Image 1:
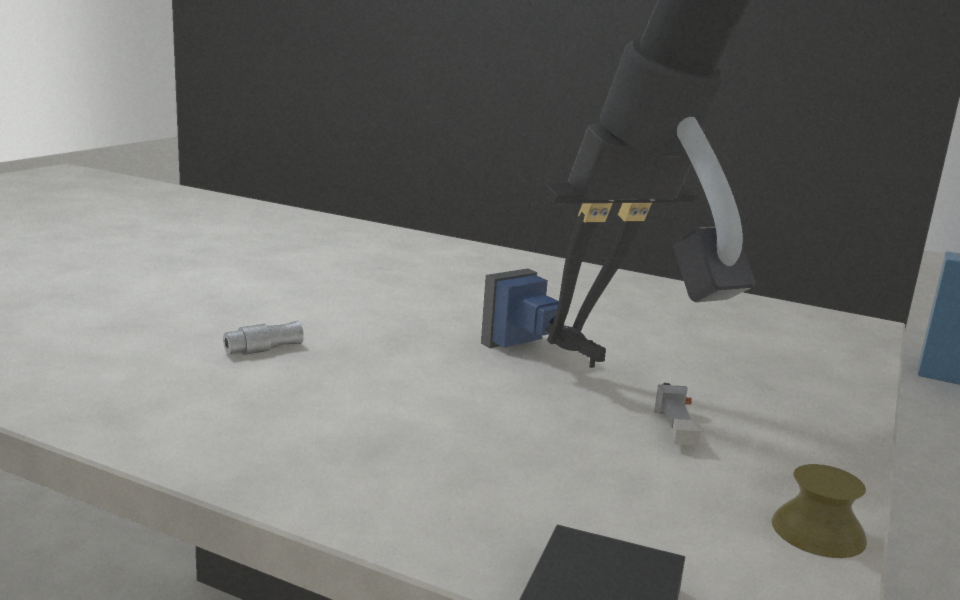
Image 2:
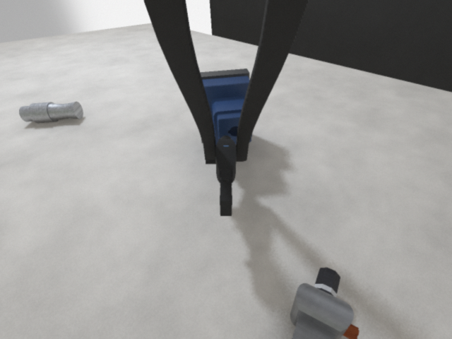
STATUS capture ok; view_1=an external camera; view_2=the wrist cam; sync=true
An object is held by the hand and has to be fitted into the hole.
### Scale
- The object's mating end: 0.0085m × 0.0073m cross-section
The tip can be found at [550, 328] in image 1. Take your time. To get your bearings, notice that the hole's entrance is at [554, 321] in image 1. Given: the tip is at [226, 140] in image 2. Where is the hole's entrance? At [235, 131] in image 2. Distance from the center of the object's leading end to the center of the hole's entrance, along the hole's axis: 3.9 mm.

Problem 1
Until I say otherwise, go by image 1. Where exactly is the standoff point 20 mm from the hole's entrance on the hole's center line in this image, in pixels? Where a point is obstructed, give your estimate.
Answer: [571, 329]
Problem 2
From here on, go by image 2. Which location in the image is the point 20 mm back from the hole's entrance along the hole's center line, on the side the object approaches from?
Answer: [240, 147]
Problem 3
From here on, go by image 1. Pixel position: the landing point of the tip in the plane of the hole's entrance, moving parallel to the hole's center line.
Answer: [546, 327]
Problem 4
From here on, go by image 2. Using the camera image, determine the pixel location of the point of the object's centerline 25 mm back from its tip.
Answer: [226, 160]
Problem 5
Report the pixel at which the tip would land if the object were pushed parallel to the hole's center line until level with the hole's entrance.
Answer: [225, 137]
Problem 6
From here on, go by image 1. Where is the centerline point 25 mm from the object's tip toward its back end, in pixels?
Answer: [569, 338]
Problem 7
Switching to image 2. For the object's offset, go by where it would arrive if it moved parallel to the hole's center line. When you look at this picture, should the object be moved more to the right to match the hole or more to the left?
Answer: right
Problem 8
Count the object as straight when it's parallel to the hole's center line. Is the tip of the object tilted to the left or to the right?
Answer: The tip is tilted to the right.
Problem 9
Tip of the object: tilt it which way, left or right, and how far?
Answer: 5.9° to the left
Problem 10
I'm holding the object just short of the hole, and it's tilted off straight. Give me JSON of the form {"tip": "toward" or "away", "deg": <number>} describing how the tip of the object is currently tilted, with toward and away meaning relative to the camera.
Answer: {"tip": "away", "deg": 4.4}
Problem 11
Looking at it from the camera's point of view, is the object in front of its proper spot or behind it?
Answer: behind
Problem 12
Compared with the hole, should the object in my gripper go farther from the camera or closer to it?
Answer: It should go closer to the camera.
